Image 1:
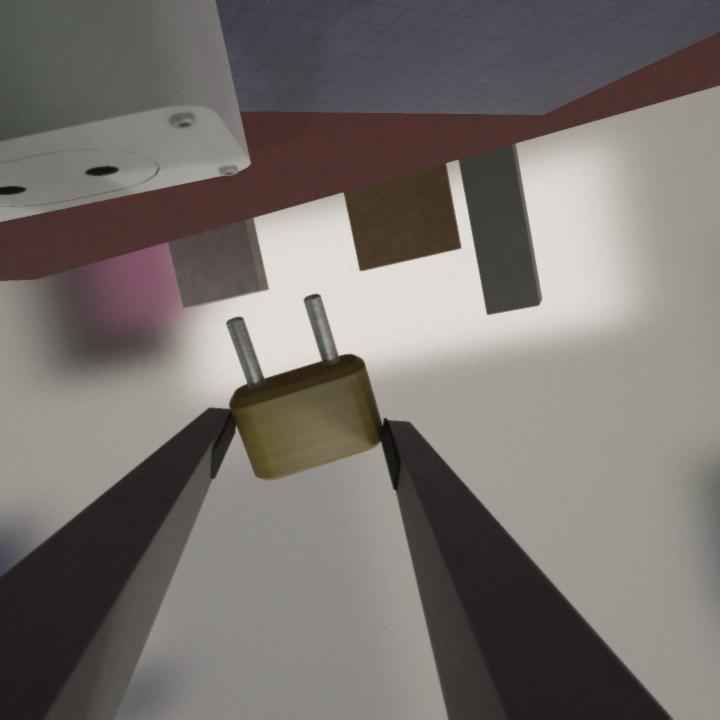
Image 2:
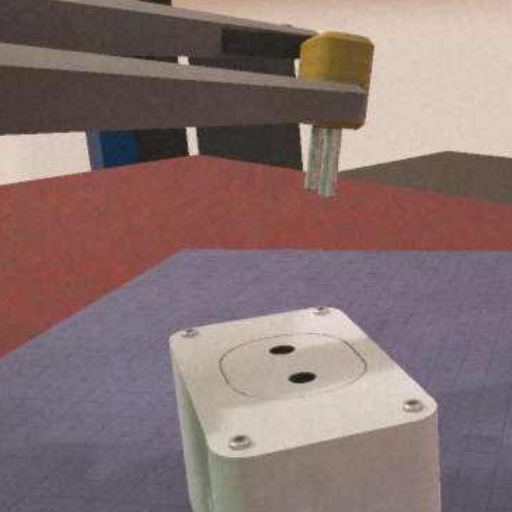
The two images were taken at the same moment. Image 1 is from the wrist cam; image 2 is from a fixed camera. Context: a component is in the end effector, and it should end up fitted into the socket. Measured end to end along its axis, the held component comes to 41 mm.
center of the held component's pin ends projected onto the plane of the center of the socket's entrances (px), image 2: (327, 308)
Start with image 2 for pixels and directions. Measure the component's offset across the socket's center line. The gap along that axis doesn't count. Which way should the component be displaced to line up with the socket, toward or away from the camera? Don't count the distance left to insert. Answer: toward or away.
toward
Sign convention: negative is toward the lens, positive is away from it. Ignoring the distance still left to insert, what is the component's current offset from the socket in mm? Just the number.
37.8
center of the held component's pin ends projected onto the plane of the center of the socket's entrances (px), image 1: (242, 168)
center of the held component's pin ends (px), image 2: (318, 193)
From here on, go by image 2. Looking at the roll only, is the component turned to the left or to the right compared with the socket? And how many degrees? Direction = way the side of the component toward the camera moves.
5° left
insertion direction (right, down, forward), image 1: [-0.20, -0.97, -0.10]
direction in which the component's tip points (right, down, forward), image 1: [-0.26, -0.91, -0.31]
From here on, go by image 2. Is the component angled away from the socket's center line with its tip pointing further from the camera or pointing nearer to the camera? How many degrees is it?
7° nearer
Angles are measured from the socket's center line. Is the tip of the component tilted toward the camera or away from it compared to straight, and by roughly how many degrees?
Toward the camera, 7°
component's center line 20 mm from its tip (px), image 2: (327, 118)
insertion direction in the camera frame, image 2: [0.05, 0.96, 0.27]
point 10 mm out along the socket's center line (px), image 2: (288, 323)
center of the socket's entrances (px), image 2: (291, 363)
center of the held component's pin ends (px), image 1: (272, 307)
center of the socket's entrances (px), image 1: (55, 180)
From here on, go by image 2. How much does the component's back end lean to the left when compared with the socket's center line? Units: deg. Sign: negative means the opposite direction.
-11
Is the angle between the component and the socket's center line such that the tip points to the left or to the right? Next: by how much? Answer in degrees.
11° left
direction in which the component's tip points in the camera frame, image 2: [-0.13, 0.98, 0.13]
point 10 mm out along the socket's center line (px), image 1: (68, 231)
